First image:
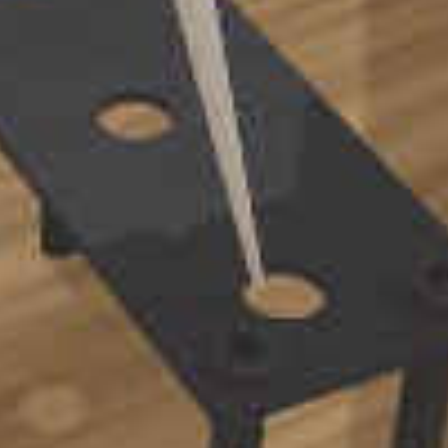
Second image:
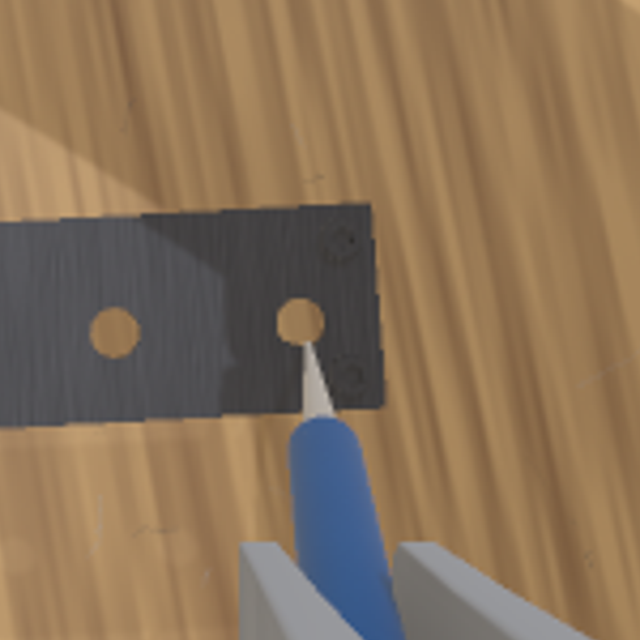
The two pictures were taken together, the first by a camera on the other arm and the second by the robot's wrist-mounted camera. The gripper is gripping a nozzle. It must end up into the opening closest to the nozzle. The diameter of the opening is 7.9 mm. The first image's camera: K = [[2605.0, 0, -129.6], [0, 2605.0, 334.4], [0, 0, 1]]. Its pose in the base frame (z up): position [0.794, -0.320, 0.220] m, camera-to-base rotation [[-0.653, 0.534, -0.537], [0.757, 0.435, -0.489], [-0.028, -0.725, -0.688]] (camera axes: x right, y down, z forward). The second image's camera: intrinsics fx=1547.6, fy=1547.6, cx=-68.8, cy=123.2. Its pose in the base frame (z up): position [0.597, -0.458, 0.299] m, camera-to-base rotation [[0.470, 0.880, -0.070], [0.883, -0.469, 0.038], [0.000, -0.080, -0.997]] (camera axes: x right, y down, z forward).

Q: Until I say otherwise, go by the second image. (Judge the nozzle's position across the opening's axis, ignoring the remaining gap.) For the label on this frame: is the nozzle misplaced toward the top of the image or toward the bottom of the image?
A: Bottom
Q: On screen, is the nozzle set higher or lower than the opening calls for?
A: lower
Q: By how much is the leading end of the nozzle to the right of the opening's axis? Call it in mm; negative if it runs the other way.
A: 0.4
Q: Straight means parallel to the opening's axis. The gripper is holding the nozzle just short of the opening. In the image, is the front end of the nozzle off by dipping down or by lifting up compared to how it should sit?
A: up
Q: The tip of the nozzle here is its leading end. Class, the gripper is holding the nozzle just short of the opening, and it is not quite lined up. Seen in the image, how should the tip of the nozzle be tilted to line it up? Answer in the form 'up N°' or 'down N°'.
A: down 10.1°
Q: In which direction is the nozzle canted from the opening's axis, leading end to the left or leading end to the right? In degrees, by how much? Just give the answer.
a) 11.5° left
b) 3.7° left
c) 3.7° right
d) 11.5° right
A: d
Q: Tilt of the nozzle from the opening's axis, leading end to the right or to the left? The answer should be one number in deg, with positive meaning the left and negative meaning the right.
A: -11.5
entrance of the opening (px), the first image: (284, 289)
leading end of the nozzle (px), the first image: (258, 284)
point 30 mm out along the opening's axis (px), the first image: (312, 32)
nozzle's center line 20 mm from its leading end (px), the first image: (218, 106)
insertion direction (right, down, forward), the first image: [0.03, 0.73, 0.69]
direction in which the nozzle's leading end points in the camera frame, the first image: [0.26, 0.78, 0.57]
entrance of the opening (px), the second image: (301, 323)
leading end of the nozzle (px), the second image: (307, 343)
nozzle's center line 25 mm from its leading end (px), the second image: (314, 385)
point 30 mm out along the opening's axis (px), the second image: (353, 333)
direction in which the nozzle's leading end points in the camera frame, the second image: [0.20, -0.10, 0.97]
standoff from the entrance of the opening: 2.1 mm
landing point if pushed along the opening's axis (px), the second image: (304, 342)
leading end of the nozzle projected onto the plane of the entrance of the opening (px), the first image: (256, 301)
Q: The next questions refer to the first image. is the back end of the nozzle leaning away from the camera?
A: yes
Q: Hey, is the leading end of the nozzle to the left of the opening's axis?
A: yes
